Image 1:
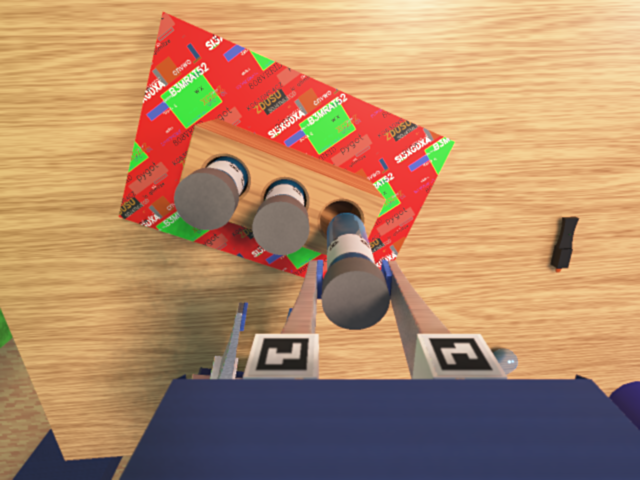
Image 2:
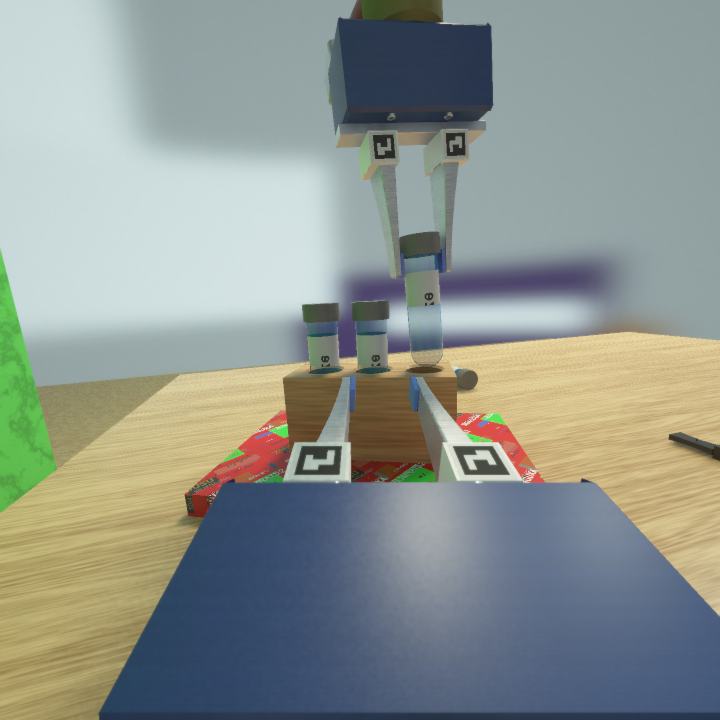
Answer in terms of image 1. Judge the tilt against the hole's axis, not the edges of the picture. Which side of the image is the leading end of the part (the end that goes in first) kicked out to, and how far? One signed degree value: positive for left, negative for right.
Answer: -4°
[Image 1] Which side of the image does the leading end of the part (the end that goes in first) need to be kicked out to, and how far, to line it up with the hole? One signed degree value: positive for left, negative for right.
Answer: 4°
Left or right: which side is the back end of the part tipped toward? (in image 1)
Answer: Left
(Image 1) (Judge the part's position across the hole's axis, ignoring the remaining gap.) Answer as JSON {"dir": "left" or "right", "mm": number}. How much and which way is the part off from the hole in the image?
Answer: {"dir": "right", "mm": 1.7}
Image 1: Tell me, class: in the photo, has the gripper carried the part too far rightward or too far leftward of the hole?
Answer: It has carried it too far rightward.
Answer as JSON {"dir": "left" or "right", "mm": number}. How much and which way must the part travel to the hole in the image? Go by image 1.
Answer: {"dir": "left", "mm": 1.7}
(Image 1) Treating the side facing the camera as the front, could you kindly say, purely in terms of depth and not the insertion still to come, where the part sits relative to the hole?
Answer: Behind it
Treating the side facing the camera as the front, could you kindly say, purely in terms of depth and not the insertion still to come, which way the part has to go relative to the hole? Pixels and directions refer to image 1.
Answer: Toward the front
